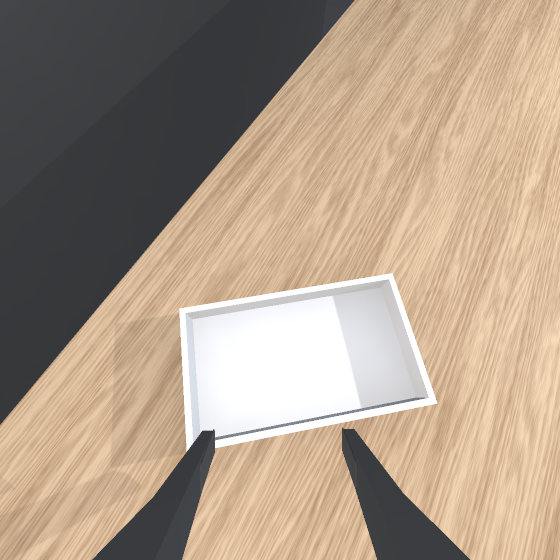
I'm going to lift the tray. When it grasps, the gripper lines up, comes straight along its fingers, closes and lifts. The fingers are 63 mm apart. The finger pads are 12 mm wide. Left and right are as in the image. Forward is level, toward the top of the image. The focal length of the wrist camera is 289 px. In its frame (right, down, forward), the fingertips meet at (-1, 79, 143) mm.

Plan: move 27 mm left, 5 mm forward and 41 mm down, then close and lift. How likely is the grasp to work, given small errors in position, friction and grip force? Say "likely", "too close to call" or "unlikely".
unlikely
